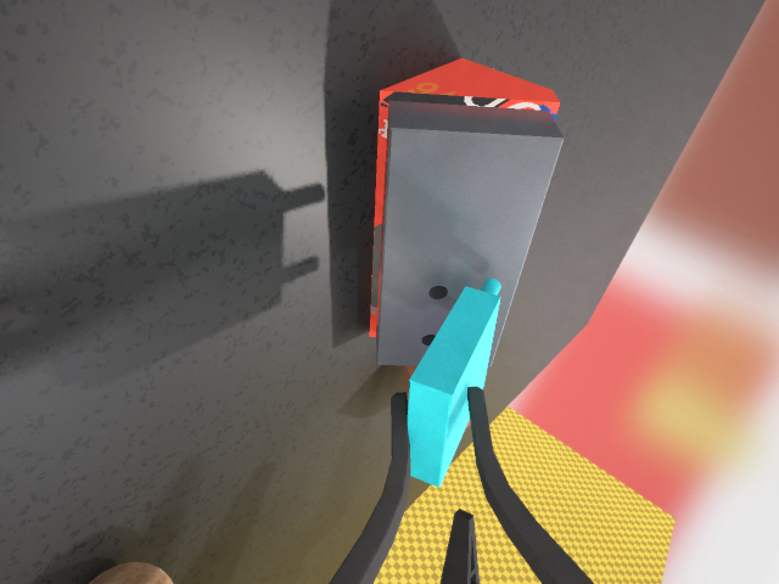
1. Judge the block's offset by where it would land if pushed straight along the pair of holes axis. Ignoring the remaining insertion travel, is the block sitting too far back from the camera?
No.

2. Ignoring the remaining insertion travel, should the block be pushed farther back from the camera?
Yes.

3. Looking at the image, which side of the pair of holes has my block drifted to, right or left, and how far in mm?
Right, 18 mm

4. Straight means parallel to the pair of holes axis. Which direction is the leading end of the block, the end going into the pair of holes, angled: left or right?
right

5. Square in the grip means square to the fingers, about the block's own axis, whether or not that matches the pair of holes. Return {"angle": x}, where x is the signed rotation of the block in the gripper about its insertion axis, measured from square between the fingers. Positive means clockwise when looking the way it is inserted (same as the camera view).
{"angle": 8.2}

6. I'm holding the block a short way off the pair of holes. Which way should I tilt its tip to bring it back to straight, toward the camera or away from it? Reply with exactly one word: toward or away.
toward

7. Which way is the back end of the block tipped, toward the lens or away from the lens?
Toward the lens

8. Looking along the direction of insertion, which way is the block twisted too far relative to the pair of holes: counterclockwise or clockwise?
counterclockwise

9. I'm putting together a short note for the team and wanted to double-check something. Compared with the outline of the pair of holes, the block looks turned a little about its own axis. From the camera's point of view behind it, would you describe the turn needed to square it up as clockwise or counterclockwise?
Clockwise
